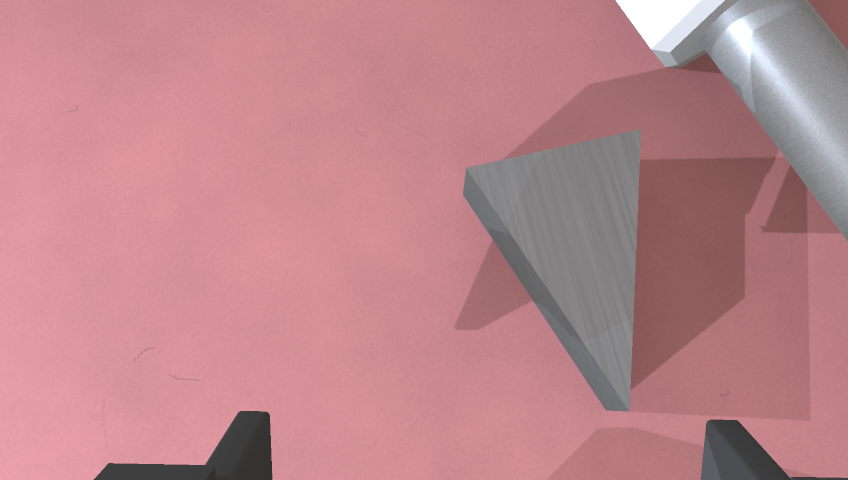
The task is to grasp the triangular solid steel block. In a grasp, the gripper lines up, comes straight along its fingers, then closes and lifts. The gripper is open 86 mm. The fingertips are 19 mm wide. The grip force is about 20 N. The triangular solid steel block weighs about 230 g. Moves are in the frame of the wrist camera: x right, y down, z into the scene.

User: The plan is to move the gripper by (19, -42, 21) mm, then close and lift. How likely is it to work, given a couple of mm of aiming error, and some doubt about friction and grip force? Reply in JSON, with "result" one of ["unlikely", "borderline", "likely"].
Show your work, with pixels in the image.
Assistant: Open fingertips: (375, 246) and (747, 251)
Their height above the table: 21 mm
Way in: clear.
The fingers overlap it by 5 mm from their tips.
They meet a corner or a slope.
That's too steep for friction to hold.
Answer: {"result": "unlikely"}
